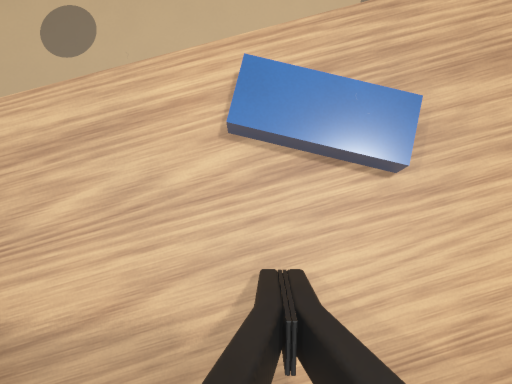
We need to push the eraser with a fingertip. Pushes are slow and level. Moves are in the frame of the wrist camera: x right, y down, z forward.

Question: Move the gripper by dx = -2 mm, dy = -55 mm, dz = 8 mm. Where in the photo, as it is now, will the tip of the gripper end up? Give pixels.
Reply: (273, 114)

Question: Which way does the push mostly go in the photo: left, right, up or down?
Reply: up

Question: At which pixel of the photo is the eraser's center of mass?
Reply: (322, 114)

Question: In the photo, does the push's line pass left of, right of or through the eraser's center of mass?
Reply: Left of it

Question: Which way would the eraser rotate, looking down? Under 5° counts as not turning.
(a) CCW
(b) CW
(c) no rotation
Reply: b

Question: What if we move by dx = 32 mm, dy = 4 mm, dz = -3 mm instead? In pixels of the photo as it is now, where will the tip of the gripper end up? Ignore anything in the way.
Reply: (389, 307)
